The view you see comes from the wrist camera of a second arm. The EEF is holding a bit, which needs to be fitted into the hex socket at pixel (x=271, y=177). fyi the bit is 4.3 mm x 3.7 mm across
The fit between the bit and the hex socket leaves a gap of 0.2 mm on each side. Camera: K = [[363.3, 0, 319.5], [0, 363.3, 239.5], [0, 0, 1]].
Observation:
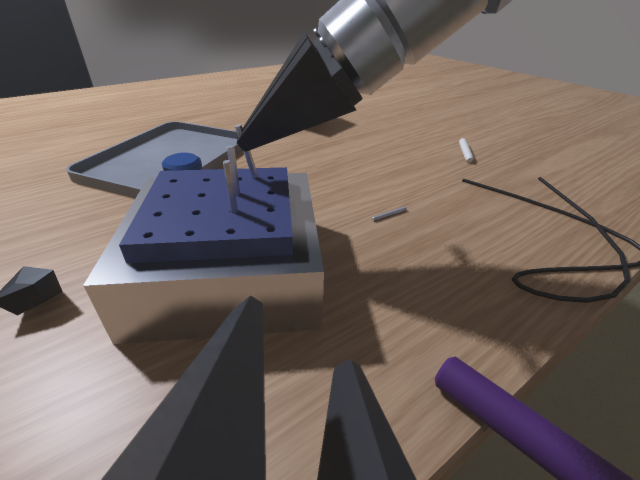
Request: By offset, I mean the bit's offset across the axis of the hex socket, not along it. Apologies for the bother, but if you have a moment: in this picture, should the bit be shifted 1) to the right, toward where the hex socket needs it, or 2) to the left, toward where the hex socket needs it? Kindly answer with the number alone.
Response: 1

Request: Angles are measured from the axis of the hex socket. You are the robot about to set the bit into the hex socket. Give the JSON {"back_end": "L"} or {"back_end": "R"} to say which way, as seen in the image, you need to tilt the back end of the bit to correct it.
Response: {"back_end": "R"}

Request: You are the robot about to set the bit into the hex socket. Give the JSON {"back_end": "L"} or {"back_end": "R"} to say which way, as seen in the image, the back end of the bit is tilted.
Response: {"back_end": "L"}

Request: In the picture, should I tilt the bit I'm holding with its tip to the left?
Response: Yes
